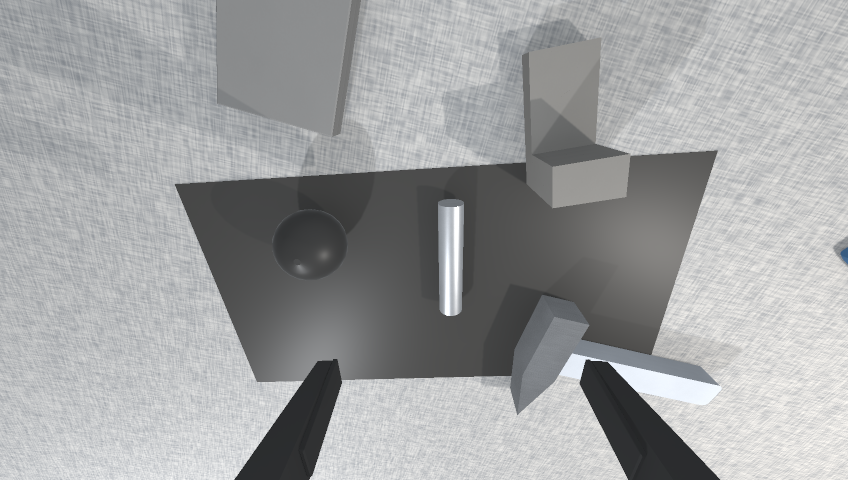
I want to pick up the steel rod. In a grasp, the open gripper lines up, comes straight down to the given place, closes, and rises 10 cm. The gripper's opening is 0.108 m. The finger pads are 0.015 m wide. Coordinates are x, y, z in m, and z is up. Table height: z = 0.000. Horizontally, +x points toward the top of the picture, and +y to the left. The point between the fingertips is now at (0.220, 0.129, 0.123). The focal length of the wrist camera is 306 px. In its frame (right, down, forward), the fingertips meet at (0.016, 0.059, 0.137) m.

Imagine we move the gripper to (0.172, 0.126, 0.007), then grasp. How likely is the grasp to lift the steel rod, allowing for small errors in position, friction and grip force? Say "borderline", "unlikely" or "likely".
likely

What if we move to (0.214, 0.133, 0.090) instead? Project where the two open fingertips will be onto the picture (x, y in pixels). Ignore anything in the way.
(350, 331) and (546, 330)

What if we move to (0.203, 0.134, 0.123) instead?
(333, 397) and (563, 399)

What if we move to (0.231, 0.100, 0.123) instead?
(404, 353) and (657, 354)

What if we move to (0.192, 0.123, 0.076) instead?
(374, 341) and (548, 341)
